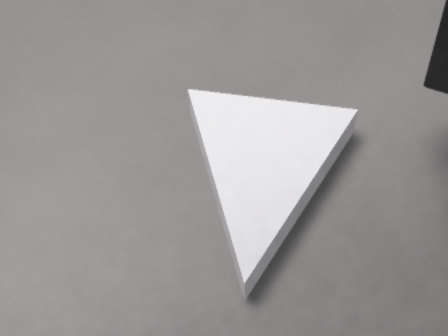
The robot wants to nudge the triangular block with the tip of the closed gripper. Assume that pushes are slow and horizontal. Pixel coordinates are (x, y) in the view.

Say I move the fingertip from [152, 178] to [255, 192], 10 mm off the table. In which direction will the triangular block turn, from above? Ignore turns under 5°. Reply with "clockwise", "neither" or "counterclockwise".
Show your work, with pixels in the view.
In the view, it goes mostly right.
The center of mass is at [263, 167].
The push's line passes below the center of mass.
Pushing right, below the center of mass, turns it counterclockwise.
Answer: counterclockwise
